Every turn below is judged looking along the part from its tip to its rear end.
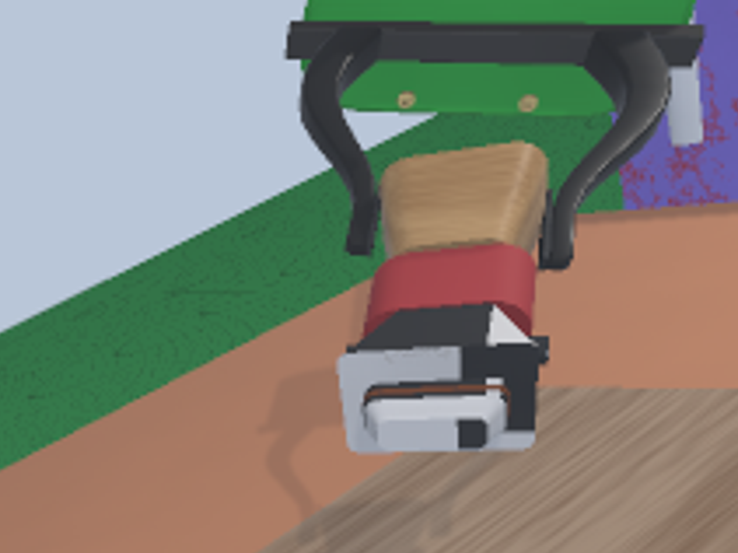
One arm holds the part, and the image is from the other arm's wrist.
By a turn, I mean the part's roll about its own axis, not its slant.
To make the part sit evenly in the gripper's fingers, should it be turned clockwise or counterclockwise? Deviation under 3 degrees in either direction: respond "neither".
clockwise
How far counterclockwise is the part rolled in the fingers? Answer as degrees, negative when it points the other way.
13
